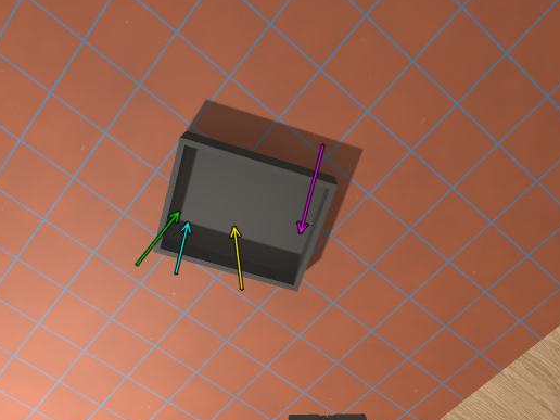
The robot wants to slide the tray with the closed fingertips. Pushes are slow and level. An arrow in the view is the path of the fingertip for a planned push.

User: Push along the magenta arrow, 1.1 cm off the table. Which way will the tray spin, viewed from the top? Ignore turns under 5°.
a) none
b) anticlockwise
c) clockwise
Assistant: c
